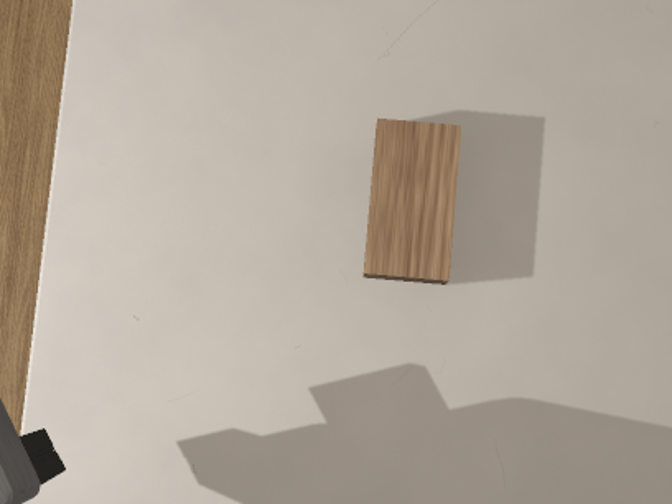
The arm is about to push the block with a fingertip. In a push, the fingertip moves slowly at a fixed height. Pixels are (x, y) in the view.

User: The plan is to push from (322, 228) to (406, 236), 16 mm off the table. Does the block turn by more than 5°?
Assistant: Yes
